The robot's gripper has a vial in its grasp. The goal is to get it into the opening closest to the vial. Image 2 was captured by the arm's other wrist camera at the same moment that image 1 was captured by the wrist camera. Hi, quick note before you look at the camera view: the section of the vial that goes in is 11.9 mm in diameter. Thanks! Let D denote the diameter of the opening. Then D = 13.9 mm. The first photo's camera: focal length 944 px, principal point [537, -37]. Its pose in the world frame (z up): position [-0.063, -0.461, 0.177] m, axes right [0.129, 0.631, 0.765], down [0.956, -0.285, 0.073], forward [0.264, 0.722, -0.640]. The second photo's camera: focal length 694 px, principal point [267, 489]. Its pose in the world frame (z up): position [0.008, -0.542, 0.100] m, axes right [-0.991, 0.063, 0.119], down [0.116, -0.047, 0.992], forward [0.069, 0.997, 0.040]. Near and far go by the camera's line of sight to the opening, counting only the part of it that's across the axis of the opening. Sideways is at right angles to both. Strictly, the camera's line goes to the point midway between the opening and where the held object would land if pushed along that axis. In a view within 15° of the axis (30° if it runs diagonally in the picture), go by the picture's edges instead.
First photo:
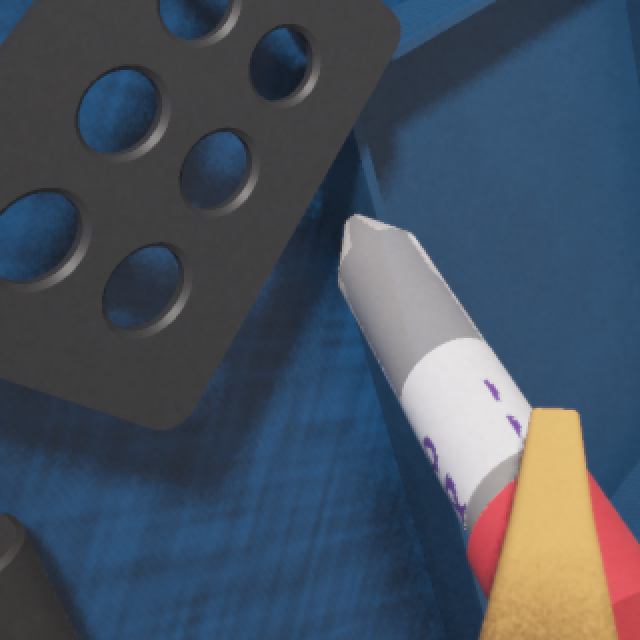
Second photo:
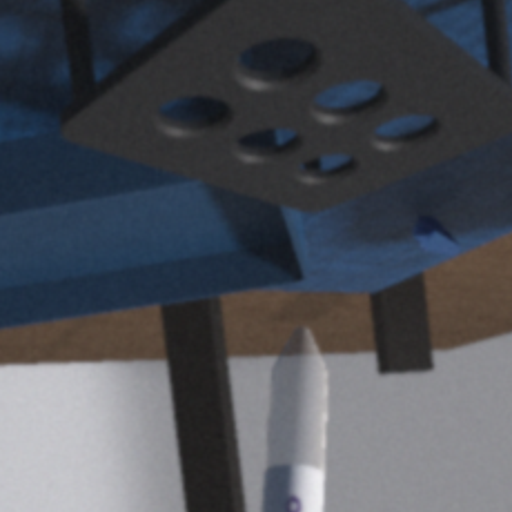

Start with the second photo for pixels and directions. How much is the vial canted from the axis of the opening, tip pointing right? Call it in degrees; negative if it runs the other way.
9

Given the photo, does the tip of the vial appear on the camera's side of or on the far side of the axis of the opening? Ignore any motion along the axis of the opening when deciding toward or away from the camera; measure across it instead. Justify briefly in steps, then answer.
The second photo: tip at [302, 329], opening at [267, 146]
The first photo: tip at [355, 223], opening at [221, 172]
Let g be the gap along the axis, d the offset away from the second photo's camera, and s the offset to the right in the second photo
s ≈ 2.9 mm
In the second photo it looks 36.5 mm out along the axis: 0.91 g + 0.4 d = 36.5
In the first photo it looks -0.1 mm across the axis (down is positive): -0.69 d - 0.72 s = -0.1
Solving: g = 41.4 mm, d = -2.9 mm
Answer: Camera's side

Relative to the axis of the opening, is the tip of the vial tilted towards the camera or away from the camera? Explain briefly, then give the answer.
If it were straight, the vial would be seen about 80° from end-on
It's seen about 58° from end-on
Its tail end leans 80 - 58 = 22° towards the camera, so its tip points away from the camera
Answer: Away

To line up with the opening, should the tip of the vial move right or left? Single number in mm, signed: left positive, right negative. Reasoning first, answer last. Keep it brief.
Tip at [302, 329], opening at [267, 146]
Gap along the axis ≈ 41.3 mm
Pushed straight in, it lands at [279, 138]
Its miss has a component of 13.5 px right
Scale that way ≈ 4.6 px/mm
Offset = 13.5 / 4.6 = 2.9 mm
Answer: 2.9

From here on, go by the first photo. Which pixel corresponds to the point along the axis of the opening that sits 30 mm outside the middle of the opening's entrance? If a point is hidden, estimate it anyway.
[326, 213]

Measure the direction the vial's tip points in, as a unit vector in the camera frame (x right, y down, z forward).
[-0.48, -0.32, 0.82]

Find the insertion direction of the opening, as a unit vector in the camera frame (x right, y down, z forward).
[-0.76, -0.07, 0.64]

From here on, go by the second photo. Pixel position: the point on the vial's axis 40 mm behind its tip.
[292, 503]

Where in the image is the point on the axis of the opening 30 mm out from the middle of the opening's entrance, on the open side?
[283, 283]

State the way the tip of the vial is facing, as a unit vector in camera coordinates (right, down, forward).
[0.07, -0.94, 0.33]

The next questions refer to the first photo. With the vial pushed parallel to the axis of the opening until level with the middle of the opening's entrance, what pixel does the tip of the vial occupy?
[202, 164]
